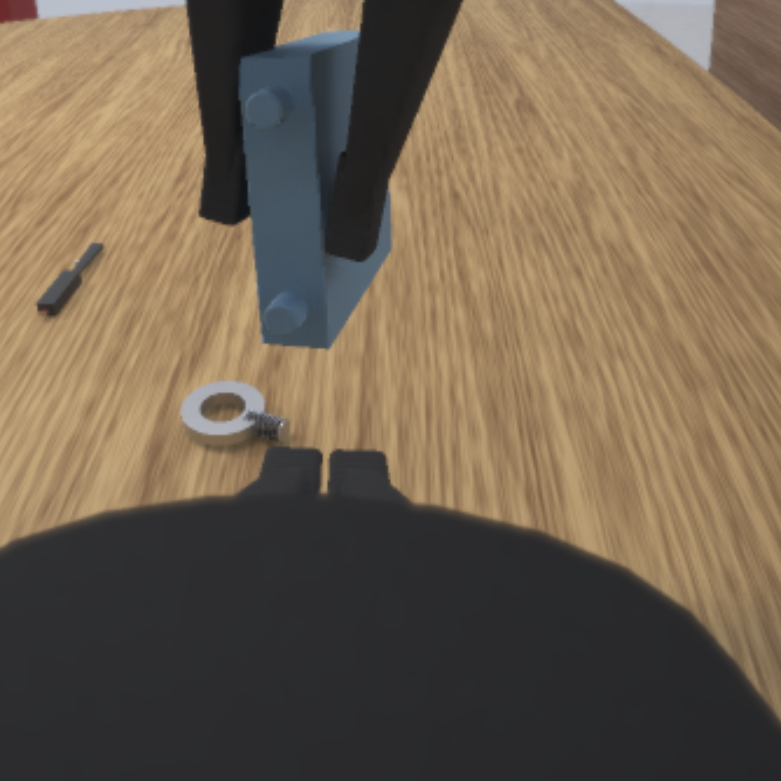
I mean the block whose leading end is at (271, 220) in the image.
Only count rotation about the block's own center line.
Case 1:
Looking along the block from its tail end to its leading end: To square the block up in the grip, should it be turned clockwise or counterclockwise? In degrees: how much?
counterclockwise, 12°
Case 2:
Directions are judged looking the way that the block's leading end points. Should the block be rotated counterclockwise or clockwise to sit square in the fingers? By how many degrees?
counterclockwise, 12°
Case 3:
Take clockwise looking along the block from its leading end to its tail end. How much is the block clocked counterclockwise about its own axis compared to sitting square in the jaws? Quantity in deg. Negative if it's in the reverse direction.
12
